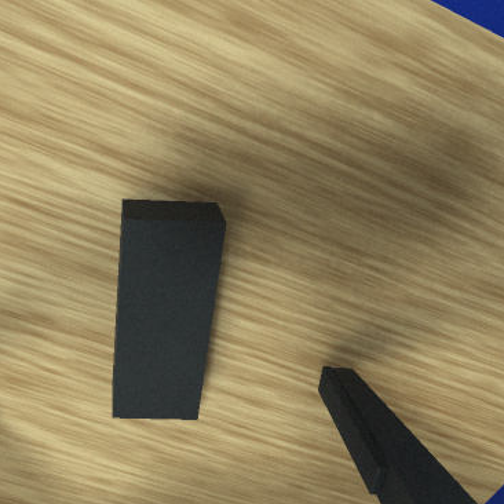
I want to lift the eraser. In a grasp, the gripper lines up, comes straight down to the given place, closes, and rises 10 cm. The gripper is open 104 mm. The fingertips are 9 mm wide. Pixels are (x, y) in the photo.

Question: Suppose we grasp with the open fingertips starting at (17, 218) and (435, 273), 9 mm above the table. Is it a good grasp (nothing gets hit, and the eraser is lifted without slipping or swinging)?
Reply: Yes.
